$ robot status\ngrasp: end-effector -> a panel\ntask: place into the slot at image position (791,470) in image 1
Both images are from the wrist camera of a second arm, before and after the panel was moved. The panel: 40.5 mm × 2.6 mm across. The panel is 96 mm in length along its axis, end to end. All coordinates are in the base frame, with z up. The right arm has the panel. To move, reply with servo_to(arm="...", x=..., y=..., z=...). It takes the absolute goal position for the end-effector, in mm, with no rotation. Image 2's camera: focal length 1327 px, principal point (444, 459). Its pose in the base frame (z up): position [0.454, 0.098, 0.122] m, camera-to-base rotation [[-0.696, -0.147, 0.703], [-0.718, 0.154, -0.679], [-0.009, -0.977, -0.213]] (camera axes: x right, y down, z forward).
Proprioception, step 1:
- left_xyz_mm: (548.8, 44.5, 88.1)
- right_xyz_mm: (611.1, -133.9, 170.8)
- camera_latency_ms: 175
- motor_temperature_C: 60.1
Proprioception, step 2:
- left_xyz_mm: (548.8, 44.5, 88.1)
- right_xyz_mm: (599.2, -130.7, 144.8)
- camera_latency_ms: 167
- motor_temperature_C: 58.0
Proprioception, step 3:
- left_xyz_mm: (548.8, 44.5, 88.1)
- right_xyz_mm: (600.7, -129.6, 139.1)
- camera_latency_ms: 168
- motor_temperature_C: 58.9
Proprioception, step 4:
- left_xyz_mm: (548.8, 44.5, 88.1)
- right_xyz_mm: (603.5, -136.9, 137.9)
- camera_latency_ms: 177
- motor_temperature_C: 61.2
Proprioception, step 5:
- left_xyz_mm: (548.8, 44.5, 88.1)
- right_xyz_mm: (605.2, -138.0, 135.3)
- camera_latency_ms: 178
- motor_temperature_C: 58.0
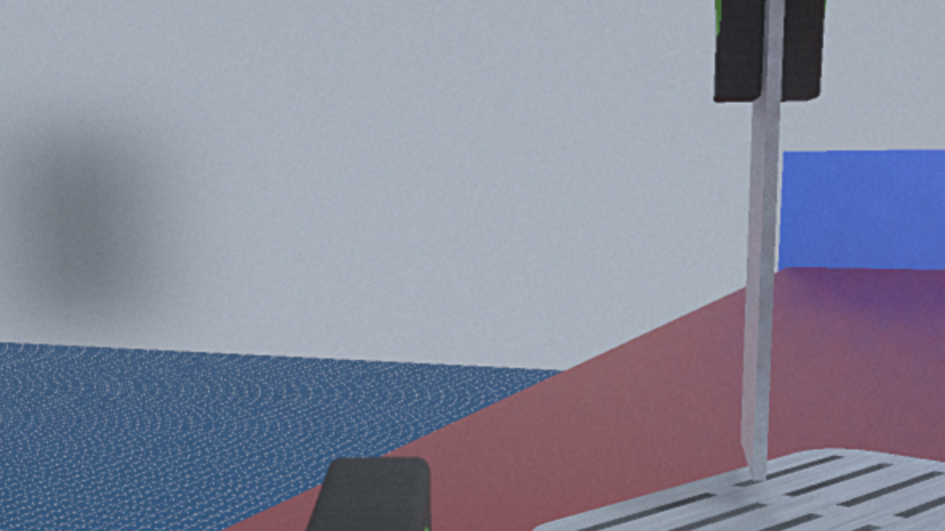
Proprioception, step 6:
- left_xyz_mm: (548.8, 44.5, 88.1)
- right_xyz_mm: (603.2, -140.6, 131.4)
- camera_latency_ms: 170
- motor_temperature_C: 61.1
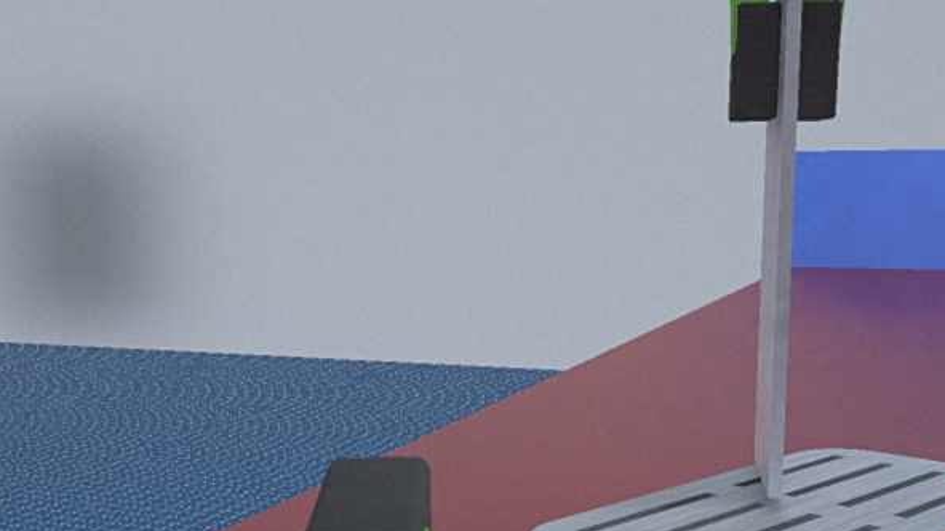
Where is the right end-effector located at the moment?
(603.2, -140.6, 131.4)
